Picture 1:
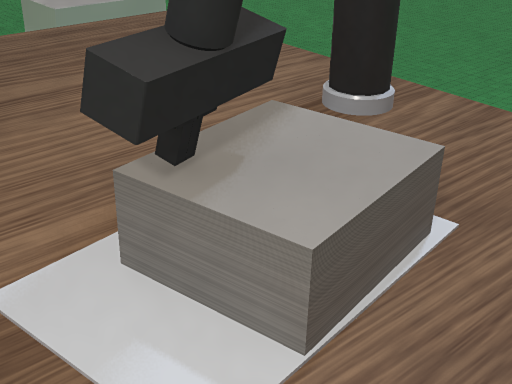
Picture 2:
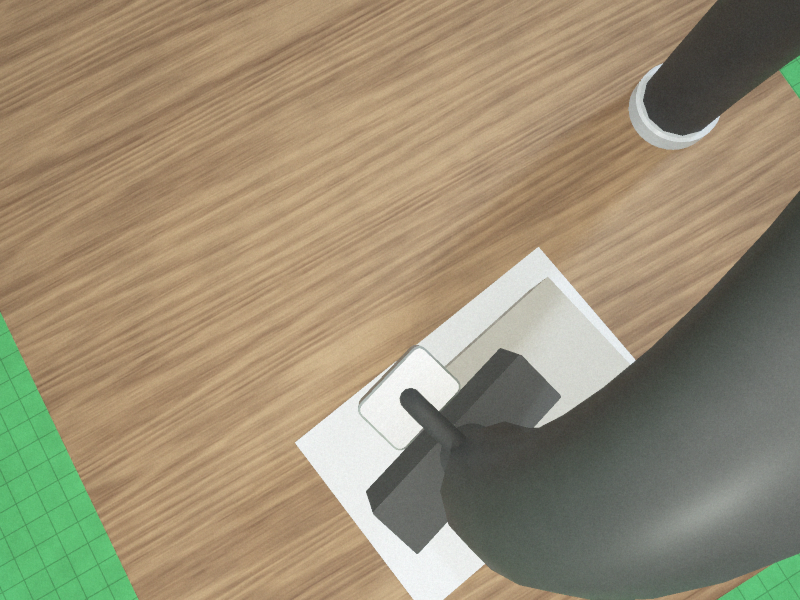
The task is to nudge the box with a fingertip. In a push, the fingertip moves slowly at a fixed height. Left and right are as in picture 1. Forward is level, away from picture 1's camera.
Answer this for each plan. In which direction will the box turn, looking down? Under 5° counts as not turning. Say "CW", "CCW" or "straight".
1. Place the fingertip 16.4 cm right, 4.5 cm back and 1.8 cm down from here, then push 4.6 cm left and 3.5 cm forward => straight
